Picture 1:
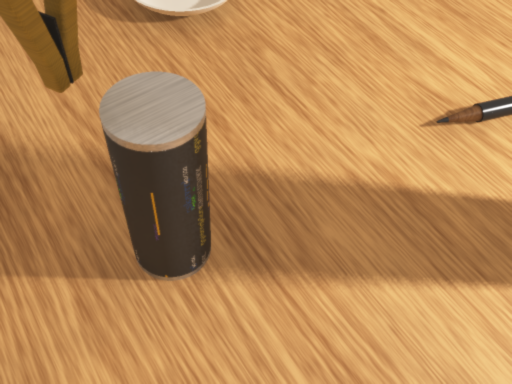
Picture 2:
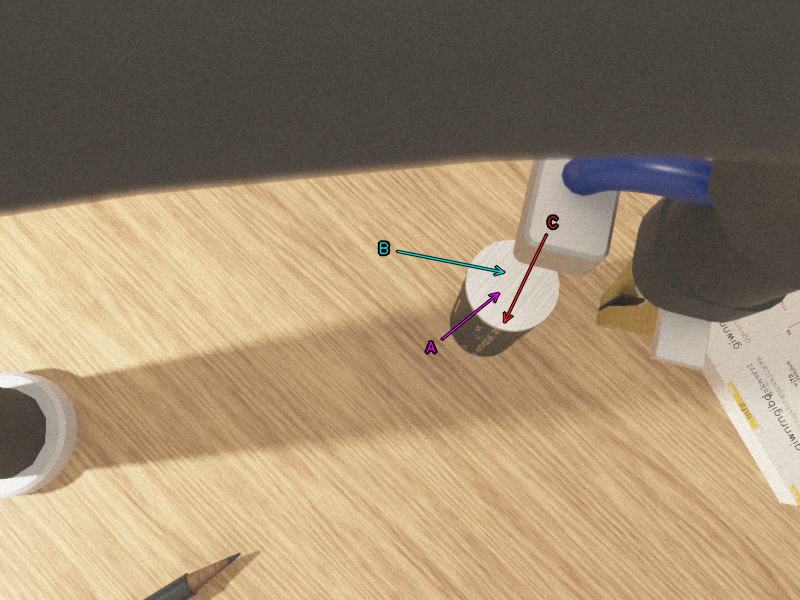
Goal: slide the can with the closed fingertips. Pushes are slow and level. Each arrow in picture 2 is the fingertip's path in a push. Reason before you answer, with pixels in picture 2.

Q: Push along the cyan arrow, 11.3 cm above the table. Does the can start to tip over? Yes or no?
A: Center of mass: (496, 306)
Path: (397, 251) to (503, 272)
The push is 11.3 cm up, and the edge of the base is 2.6 cm past the center of mass.
Tipping takes table friction over about 0.2, and most tables have more.
Answer: Yes
